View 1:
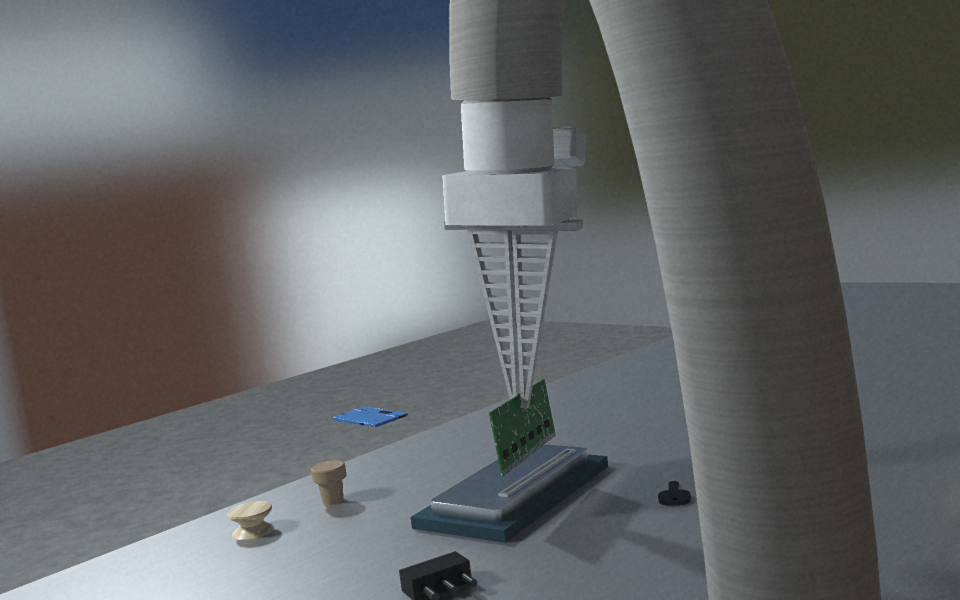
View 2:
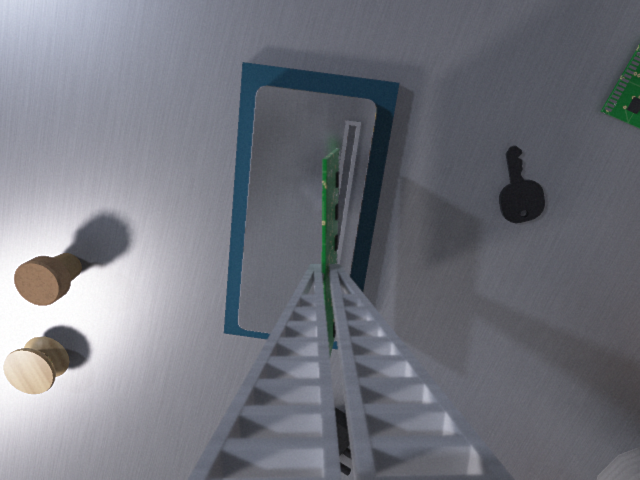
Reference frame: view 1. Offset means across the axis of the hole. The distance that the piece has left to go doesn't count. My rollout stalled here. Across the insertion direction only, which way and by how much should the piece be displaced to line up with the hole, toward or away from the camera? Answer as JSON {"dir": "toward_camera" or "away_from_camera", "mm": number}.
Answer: {"dir": "away_from_camera", "mm": 7}

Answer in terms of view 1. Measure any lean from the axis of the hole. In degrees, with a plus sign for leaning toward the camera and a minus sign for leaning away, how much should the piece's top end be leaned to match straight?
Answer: +3°

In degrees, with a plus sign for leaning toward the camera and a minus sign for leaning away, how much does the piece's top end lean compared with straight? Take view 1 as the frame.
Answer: -3°

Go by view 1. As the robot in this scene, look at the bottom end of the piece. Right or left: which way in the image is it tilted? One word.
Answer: right

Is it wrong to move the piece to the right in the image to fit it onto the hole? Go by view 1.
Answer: No
